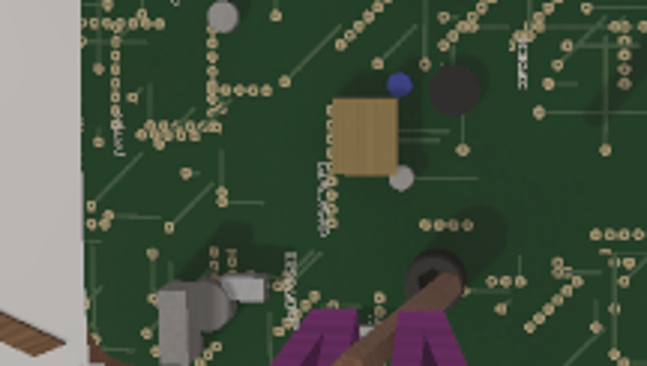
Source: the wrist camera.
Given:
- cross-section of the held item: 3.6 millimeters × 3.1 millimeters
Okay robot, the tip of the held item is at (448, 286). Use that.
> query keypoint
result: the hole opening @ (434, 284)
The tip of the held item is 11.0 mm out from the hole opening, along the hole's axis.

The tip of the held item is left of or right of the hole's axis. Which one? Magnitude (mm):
right, 2.6 mm

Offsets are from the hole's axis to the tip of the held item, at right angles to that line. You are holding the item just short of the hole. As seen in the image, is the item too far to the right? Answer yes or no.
Yes

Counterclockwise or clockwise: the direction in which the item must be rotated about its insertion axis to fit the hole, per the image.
clockwise

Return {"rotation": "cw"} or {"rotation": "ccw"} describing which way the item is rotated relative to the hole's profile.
{"rotation": "ccw"}

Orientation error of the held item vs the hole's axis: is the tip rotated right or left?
right

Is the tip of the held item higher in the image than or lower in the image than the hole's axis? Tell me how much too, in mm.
higher, 1.9 mm

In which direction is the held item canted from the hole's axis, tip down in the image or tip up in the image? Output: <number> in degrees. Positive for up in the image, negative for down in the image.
0
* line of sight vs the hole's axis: 12°
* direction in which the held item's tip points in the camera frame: [0.12, 0.07, 0.99]
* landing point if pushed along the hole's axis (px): (454, 270)
